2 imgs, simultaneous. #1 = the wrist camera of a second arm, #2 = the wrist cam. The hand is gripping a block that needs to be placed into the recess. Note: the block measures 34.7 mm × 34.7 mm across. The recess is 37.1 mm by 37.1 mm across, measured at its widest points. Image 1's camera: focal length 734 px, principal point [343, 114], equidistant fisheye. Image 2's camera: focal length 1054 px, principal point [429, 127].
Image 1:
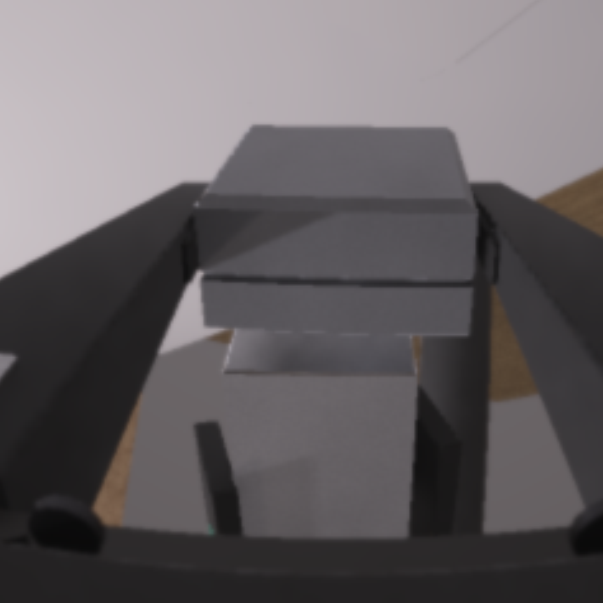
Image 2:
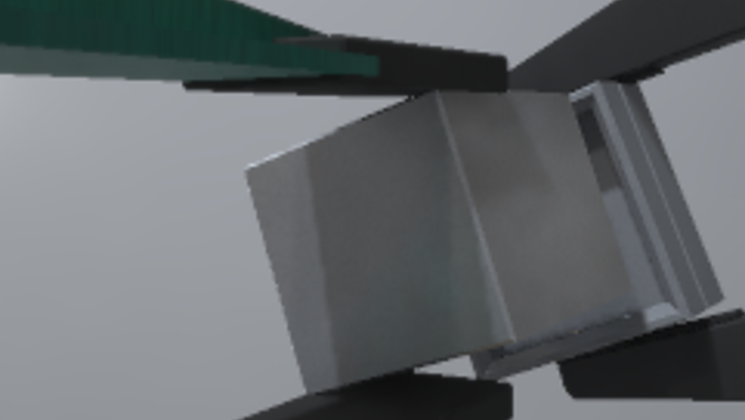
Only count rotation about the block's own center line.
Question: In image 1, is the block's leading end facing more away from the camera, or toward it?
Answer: Toward
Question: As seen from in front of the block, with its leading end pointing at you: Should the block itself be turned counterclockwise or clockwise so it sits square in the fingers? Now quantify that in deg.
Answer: Counterclockwise, 18°
